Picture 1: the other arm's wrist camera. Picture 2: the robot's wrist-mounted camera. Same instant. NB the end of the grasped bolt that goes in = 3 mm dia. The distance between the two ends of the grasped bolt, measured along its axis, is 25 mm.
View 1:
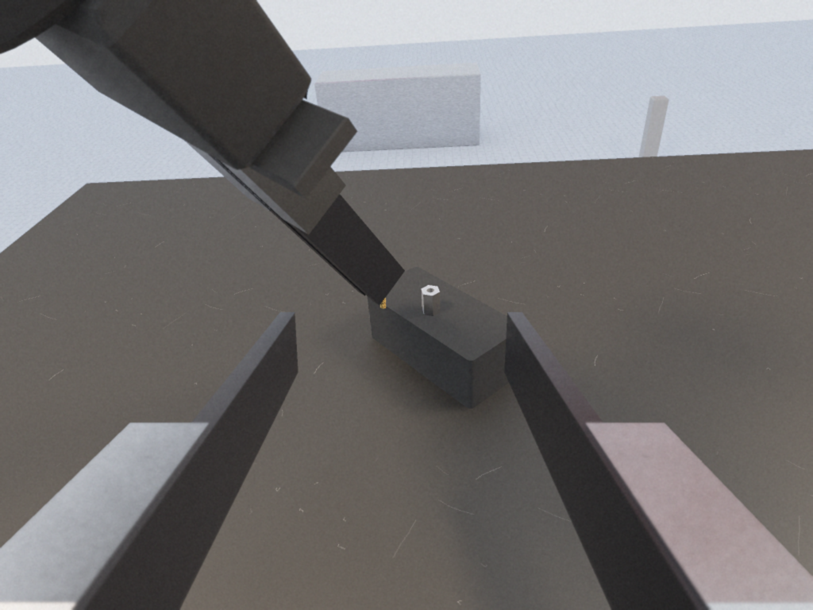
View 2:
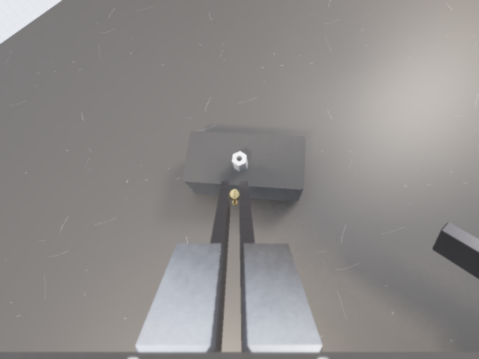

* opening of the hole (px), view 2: (239, 158)
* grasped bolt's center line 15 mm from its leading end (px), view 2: (234, 198)

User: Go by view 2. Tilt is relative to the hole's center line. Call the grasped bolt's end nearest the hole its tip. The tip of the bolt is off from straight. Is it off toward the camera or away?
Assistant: away
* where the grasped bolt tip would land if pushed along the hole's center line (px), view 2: (236, 205)
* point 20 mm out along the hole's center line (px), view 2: (236, 146)
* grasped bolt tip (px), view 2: (234, 203)
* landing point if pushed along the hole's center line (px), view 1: (384, 317)
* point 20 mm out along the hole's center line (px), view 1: (429, 258)
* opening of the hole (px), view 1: (430, 290)

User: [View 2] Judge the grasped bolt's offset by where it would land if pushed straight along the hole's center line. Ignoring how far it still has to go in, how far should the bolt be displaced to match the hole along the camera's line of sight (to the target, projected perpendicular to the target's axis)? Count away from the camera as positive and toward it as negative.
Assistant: +31 mm

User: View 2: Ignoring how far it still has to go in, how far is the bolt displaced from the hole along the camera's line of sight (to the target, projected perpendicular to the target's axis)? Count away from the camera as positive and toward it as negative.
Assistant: -31 mm
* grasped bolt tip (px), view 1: (383, 307)

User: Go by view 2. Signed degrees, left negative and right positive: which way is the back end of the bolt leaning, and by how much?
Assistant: +5°
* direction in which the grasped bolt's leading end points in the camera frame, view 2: [0.00, 0.29, 0.96]

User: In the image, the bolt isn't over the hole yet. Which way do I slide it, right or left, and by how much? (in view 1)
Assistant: Right, 25 mm

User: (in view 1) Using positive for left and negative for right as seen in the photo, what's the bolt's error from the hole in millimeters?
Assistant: +25 mm

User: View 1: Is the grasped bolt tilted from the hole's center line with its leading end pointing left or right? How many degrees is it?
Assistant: Can't tell exactly from this view: somewhere between 33° left and 8° right. A closer look or another angle would help.
